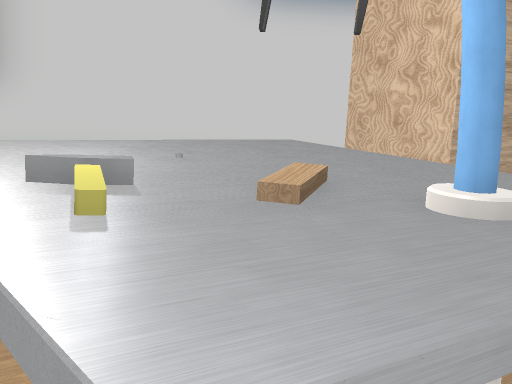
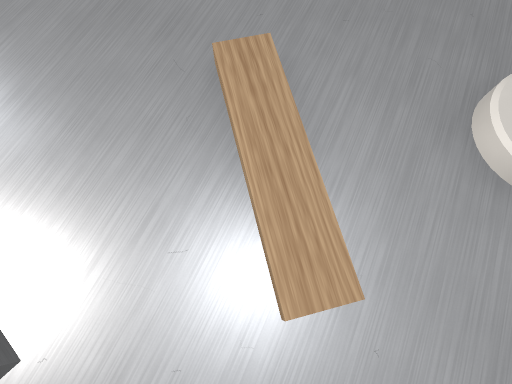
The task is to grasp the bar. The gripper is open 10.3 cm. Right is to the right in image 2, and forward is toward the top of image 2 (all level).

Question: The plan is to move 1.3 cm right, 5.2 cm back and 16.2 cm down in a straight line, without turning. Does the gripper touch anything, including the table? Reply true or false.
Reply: false
